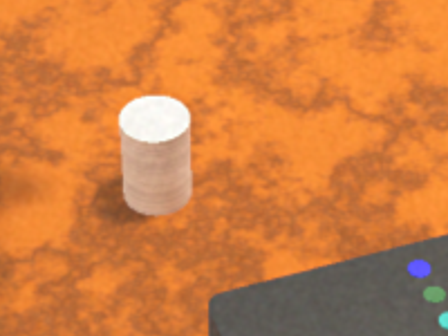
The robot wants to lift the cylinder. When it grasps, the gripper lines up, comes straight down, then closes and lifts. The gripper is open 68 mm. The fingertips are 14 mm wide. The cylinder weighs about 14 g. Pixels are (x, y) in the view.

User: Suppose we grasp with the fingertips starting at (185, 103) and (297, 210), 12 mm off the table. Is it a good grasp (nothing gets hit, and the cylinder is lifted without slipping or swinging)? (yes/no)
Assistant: no
